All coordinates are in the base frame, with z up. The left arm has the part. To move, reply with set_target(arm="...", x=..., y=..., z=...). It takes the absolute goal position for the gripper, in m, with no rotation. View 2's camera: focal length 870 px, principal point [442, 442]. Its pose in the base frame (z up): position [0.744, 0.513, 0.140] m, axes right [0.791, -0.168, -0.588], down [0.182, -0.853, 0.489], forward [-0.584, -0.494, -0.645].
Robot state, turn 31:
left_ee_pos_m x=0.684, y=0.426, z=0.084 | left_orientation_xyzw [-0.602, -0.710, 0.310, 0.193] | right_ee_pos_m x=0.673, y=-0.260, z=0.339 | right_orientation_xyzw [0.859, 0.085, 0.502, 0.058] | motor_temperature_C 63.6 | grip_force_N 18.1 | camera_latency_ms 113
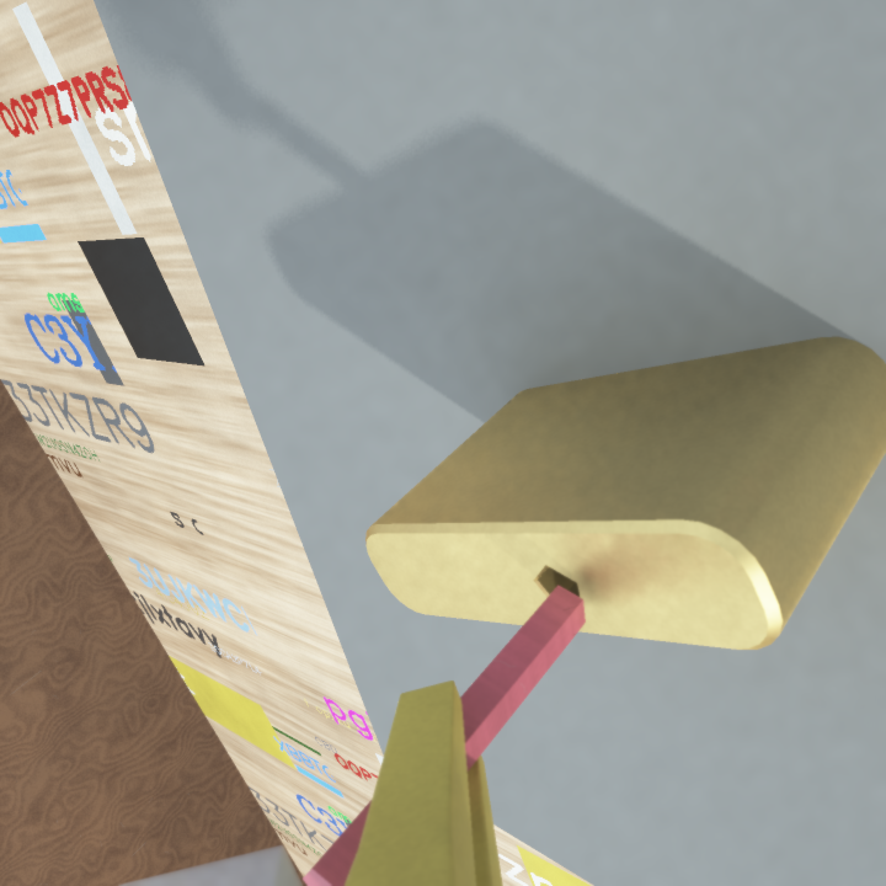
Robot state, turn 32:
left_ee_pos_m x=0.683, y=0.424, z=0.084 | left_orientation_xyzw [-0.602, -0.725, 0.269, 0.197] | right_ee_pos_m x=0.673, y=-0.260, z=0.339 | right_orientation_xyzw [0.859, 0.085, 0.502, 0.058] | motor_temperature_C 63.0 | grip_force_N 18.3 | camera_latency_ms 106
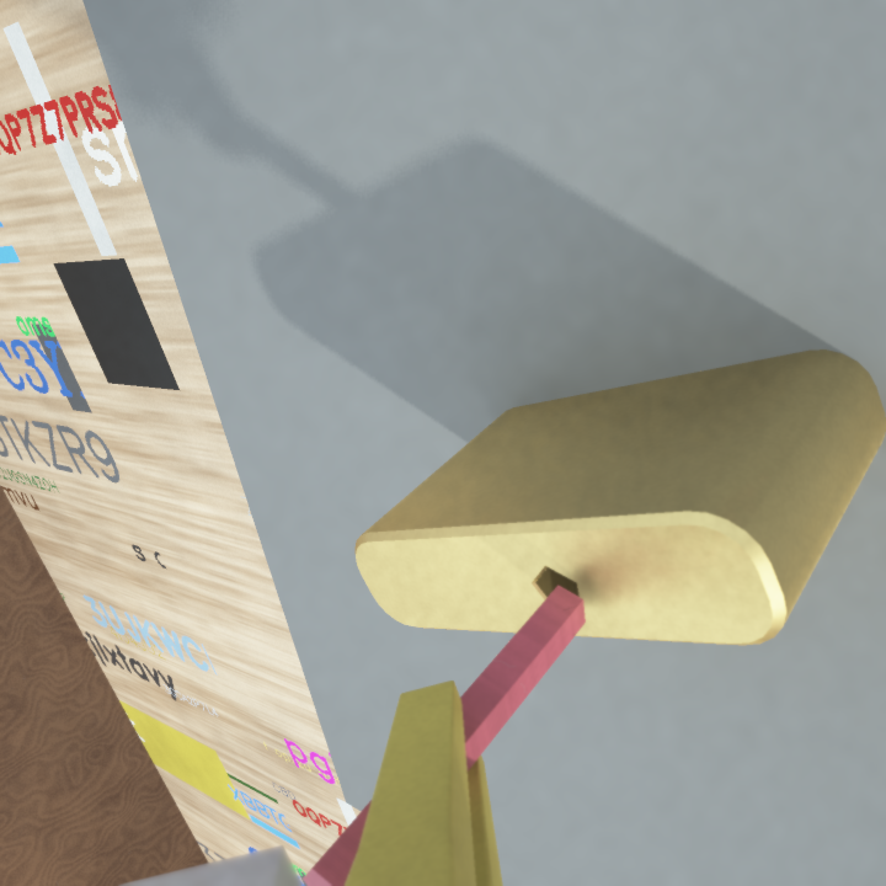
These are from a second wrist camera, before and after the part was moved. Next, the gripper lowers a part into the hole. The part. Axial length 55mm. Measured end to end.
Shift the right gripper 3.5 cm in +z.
set_target(arm="right", x=0.673, y=-0.260, z=0.374)
